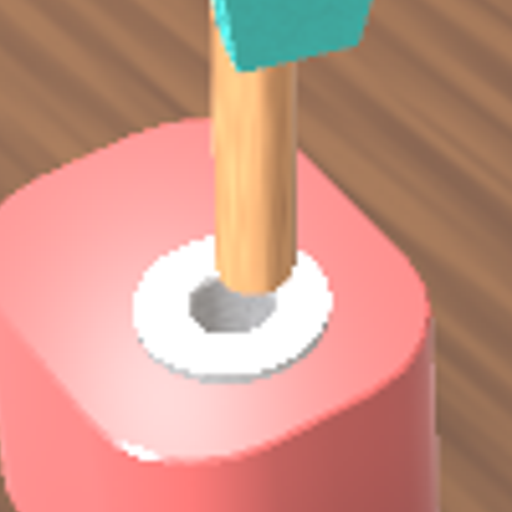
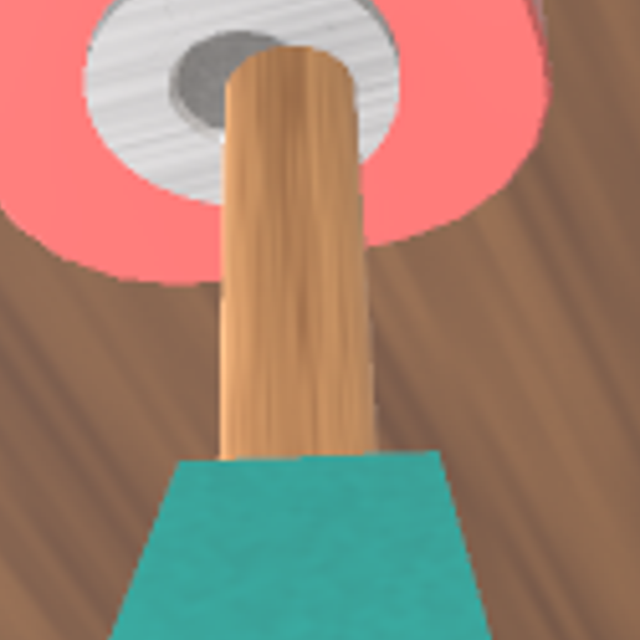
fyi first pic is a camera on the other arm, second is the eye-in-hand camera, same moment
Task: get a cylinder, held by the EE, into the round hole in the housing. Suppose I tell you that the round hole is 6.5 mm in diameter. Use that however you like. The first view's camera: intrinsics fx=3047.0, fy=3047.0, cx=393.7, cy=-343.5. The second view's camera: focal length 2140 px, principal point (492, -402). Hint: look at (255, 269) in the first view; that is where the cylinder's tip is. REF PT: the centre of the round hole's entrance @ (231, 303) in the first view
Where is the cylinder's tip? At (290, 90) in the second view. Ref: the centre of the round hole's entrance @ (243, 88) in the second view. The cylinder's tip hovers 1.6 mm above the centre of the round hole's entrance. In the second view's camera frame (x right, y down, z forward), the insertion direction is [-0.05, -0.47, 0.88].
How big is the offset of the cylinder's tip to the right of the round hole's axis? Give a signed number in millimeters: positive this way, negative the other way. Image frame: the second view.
2
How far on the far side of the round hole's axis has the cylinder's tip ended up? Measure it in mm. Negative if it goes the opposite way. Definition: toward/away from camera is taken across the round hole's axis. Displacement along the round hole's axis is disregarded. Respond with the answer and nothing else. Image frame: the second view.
-1
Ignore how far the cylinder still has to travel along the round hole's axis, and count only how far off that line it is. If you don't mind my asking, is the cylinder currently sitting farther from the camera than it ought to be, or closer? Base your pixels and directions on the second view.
closer
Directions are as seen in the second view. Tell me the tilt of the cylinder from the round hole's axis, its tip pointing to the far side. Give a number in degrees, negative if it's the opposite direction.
-1
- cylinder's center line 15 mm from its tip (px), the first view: (254, 126)
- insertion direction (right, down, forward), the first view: [0.03, 0.85, 0.53]
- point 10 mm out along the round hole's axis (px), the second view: (231, 237)
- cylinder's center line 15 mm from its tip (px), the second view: (295, 333)
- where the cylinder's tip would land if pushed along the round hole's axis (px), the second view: (291, 67)
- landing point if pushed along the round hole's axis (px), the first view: (257, 285)
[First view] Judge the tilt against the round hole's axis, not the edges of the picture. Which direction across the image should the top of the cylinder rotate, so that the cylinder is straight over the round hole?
Left
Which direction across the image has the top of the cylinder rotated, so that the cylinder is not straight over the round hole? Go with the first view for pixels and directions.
Right
